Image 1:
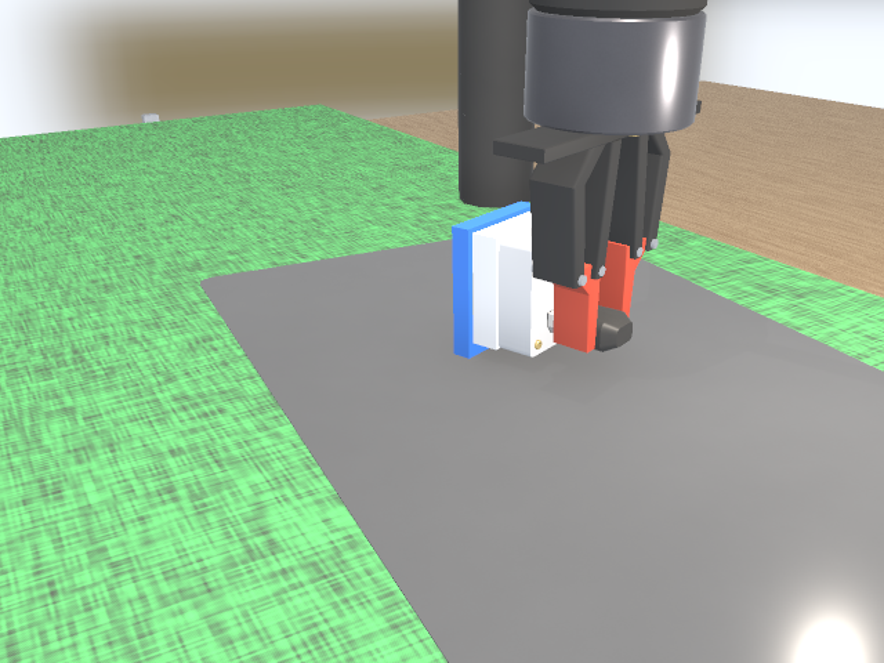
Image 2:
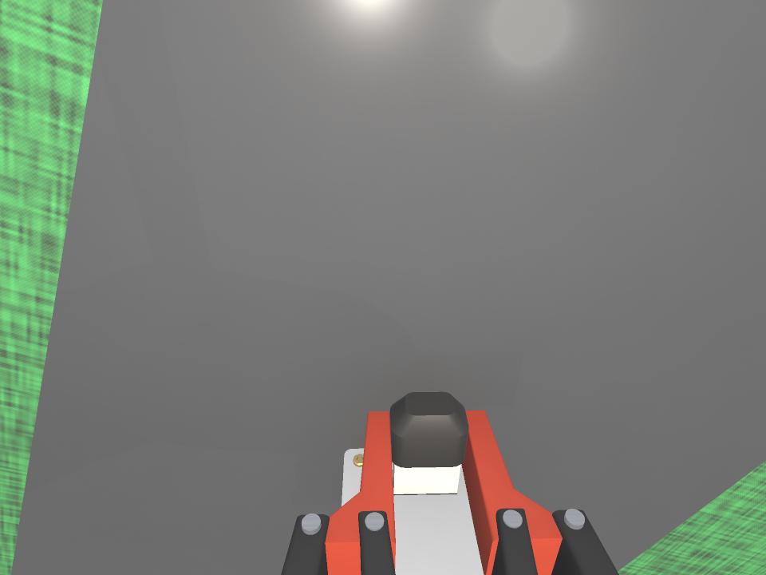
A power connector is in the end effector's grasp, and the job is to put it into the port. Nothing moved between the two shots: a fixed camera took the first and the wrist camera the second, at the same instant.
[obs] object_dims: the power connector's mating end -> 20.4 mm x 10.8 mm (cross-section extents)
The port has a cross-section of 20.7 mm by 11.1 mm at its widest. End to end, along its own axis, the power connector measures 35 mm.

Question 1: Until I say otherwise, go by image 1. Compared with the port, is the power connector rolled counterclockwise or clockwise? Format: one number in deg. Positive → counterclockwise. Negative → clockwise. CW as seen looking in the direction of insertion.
0
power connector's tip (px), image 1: x=559, y=317
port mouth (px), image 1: x=559, y=317
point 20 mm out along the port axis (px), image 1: x=595, y=327
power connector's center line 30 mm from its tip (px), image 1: x=614, y=332
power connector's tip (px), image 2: x=423, y=479
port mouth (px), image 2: x=423, y=479
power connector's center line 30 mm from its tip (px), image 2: x=428, y=415
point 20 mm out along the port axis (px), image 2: x=426, y=438
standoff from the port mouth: 0.2 mm
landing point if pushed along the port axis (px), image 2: x=423, y=479
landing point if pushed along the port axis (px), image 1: x=559, y=317
